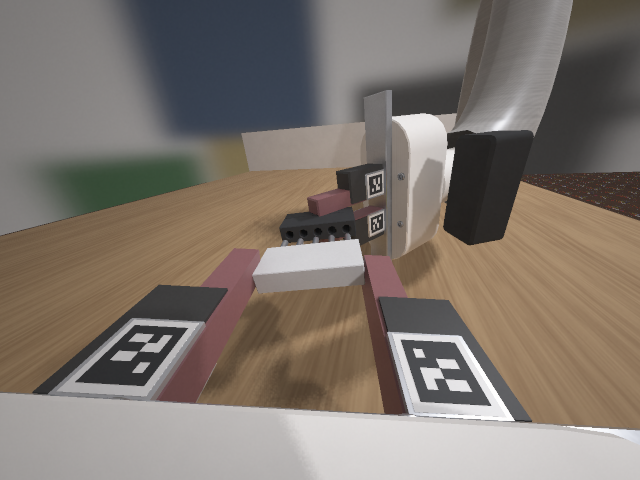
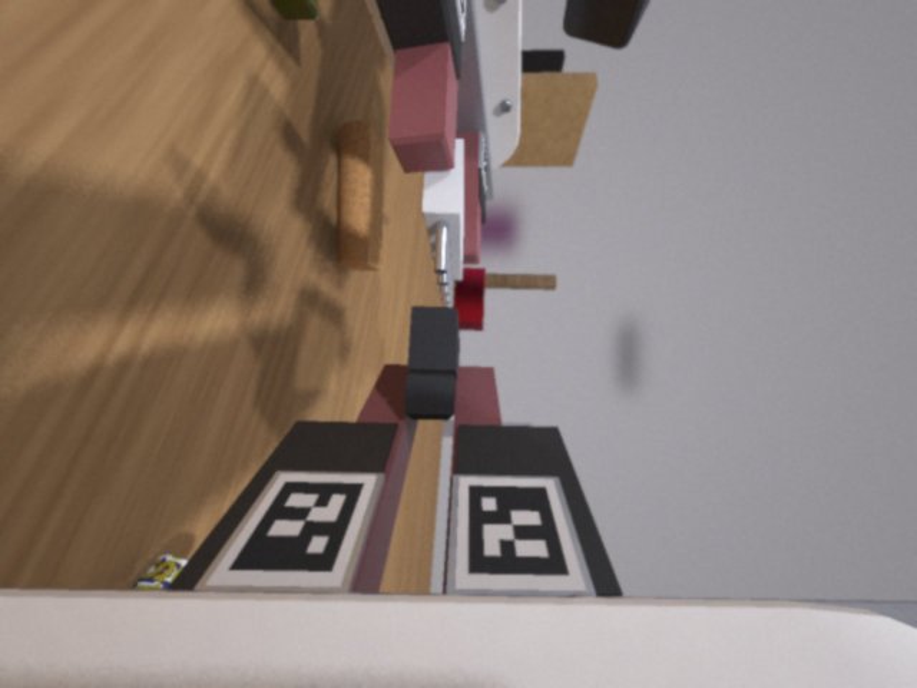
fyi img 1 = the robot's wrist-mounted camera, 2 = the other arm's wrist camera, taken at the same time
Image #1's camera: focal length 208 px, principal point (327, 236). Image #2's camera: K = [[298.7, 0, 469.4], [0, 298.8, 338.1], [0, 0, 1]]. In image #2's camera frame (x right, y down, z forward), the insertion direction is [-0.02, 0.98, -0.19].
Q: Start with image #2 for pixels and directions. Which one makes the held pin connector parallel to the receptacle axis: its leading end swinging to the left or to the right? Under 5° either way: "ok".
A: ok
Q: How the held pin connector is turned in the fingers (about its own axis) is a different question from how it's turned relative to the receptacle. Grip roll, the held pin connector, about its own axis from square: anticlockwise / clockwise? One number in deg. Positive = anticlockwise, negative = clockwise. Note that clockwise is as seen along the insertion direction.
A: 9.8
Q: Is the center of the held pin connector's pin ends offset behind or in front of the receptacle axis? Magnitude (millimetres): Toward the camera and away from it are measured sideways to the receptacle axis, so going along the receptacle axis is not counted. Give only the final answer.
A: 0.0 mm
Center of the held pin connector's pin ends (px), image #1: (316, 239)
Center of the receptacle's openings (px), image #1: (317, 232)
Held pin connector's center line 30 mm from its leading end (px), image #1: (309, 274)
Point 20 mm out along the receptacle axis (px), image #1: (314, 249)
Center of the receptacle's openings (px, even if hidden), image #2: (441, 327)
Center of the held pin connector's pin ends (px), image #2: (444, 294)
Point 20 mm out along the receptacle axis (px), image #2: (444, 262)
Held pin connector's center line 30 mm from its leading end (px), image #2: (448, 202)
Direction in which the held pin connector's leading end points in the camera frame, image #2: [-0.02, 0.98, -0.19]
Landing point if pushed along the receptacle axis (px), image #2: (443, 327)
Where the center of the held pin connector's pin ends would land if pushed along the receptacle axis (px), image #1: (317, 231)
